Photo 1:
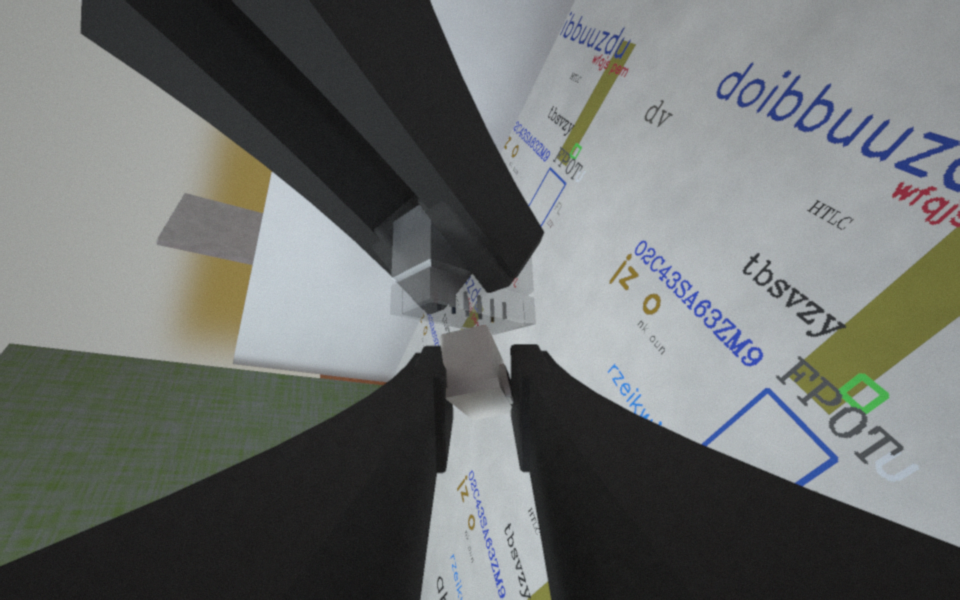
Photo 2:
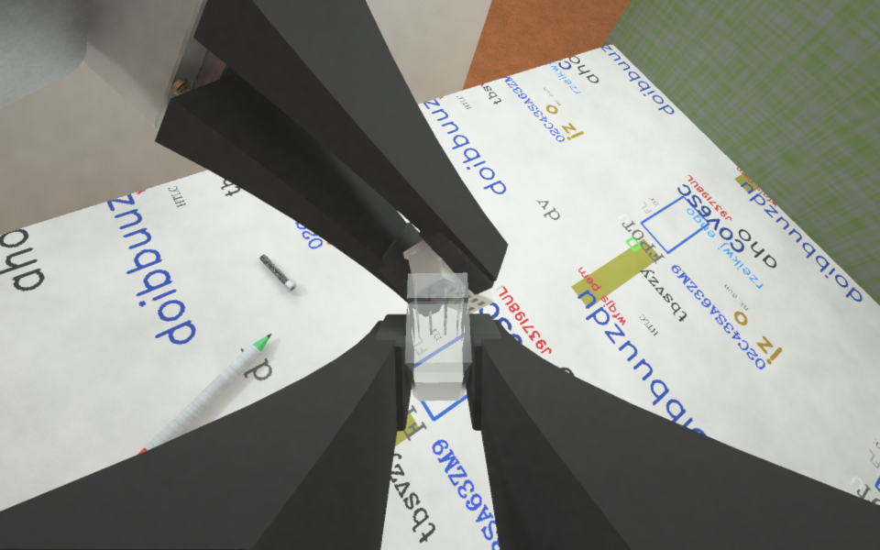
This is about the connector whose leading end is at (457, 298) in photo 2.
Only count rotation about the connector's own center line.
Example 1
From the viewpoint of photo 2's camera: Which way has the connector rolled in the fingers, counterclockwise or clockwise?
Clockwise
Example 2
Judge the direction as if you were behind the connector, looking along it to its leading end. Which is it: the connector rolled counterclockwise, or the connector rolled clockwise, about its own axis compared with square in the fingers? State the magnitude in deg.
10 degrees counterclockwise
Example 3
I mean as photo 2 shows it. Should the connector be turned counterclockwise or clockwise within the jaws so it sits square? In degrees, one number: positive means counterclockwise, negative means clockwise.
10
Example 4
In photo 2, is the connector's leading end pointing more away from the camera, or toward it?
Toward
